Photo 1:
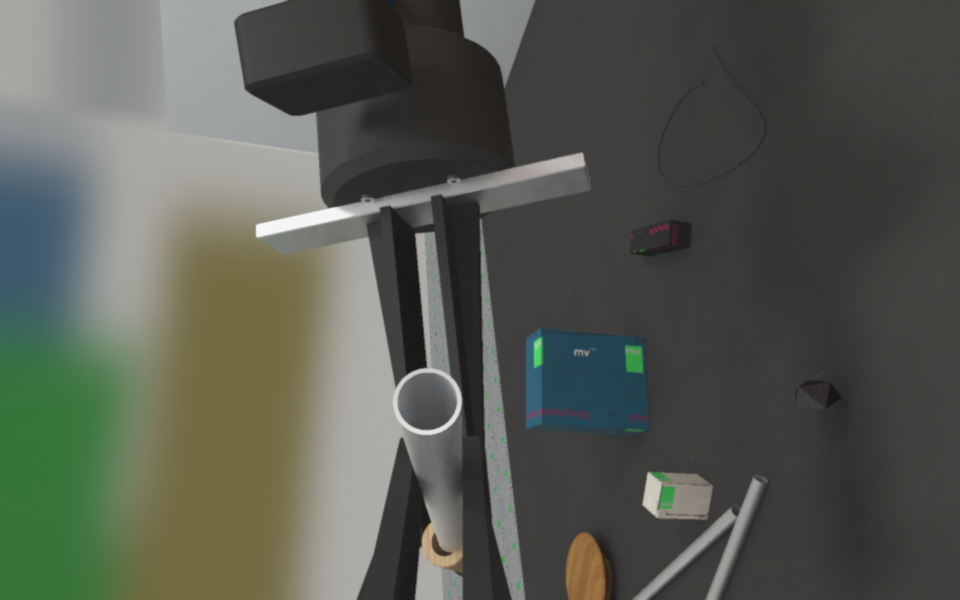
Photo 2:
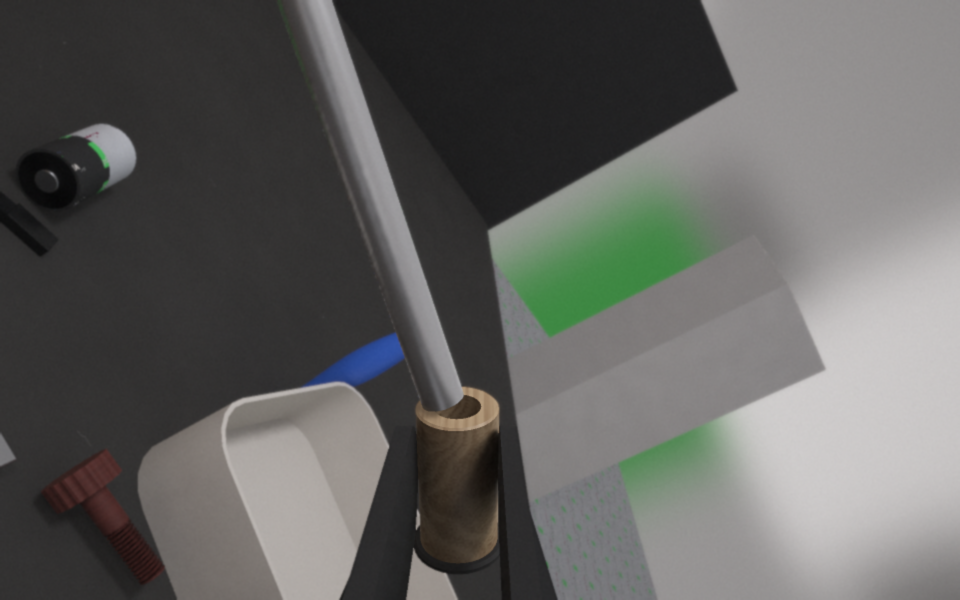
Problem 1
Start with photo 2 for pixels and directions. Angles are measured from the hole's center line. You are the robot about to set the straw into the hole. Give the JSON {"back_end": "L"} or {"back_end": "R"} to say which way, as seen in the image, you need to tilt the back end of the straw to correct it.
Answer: {"back_end": "R"}
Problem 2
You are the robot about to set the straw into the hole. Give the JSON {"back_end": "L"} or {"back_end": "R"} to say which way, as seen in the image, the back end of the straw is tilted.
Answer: {"back_end": "L"}
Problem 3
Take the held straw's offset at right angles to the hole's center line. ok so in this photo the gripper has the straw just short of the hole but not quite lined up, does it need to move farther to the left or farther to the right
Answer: farther to the right
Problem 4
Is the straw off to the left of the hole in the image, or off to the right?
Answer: It's off to the left.
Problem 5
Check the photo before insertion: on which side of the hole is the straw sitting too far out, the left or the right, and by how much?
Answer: The left, 3 mm
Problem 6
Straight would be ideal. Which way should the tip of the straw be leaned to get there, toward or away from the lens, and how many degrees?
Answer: Away from the lens, 3°
